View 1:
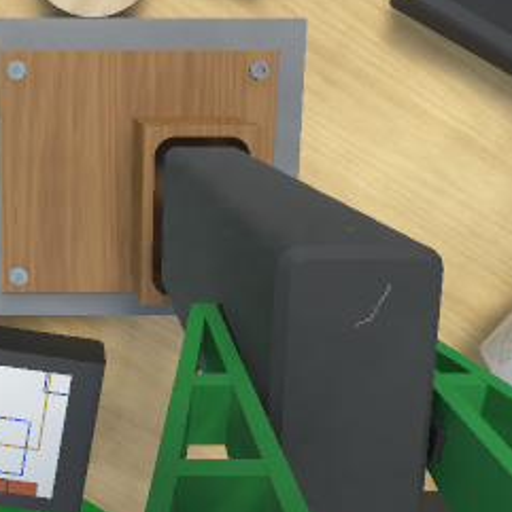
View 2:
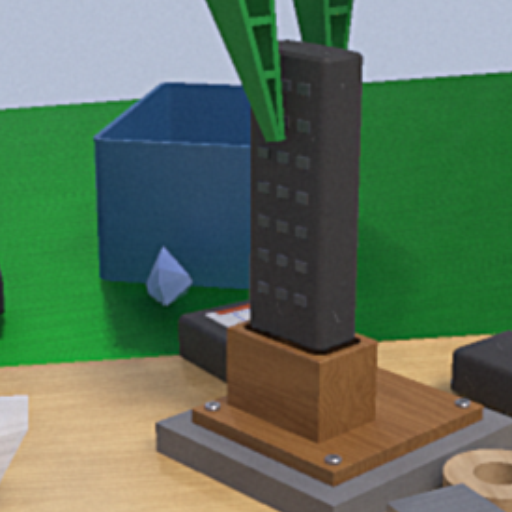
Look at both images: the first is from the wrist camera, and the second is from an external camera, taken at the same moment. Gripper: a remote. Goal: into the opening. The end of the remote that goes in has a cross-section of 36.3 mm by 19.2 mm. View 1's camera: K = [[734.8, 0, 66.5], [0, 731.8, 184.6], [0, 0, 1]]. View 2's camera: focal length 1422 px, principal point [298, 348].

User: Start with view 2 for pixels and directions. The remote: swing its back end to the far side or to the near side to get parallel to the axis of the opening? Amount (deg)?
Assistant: 0 degrees
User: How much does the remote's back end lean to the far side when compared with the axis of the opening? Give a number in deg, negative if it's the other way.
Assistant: 0
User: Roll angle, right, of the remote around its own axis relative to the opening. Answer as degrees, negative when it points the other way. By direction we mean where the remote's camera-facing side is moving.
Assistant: 0
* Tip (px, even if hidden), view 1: [200, 217]
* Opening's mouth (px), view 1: [200, 217]
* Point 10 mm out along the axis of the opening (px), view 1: [208, 226]
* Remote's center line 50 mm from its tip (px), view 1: [249, 275]
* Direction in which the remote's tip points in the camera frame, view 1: [0.00, -0.17, 0.99]
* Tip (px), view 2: [301, 333]
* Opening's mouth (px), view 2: [301, 333]
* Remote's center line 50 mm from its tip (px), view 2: [303, 196]
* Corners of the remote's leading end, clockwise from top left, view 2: [251, 326], [284, 315], [352, 340], [319, 352]
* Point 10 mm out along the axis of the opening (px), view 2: [302, 307]
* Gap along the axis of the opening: 0.2 mm
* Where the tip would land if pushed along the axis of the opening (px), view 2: [301, 333]
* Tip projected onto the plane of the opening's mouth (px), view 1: [200, 217]
